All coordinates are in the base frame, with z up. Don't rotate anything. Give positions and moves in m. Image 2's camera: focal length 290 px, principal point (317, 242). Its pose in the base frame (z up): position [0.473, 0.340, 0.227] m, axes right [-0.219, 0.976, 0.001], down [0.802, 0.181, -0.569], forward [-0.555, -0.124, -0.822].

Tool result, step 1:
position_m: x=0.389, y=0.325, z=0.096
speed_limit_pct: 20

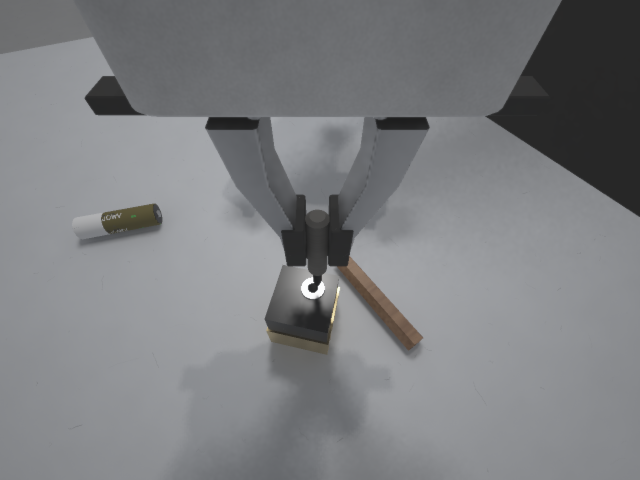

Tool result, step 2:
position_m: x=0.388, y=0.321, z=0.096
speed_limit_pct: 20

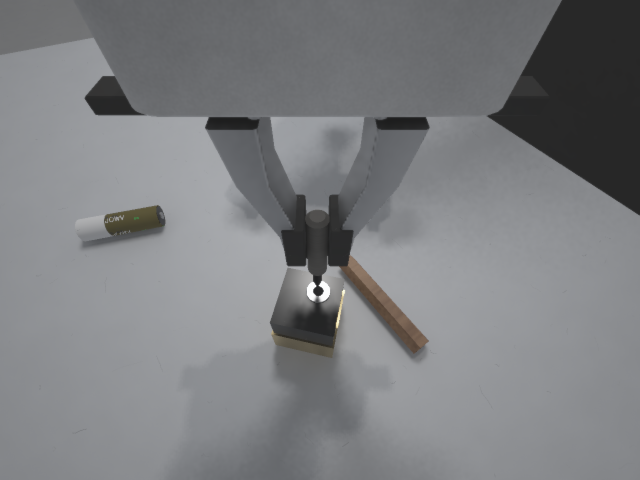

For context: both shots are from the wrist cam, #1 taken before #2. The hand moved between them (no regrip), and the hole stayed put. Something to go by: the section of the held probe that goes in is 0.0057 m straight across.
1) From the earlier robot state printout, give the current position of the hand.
x=0.388, y=0.321, z=0.096
